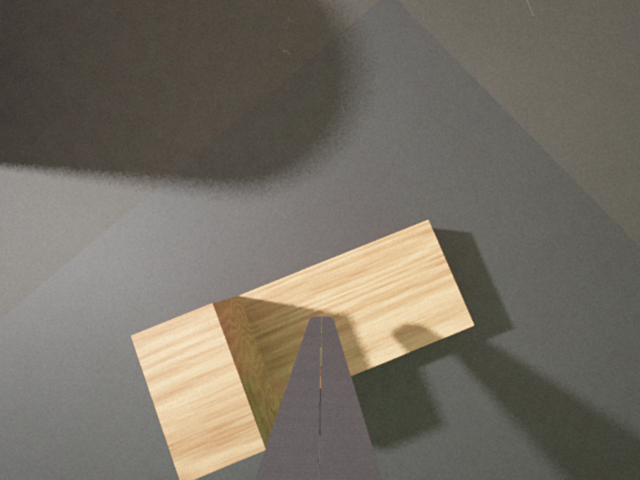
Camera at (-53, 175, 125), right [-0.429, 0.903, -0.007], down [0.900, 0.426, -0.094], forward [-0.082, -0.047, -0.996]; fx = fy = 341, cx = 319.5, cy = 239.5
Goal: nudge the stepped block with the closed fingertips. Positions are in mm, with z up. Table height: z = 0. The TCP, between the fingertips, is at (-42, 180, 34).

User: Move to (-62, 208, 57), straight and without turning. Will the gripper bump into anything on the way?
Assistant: No

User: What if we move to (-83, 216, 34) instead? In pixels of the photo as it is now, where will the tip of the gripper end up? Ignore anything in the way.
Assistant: (510, 238)

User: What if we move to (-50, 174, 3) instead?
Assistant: (316, 280)
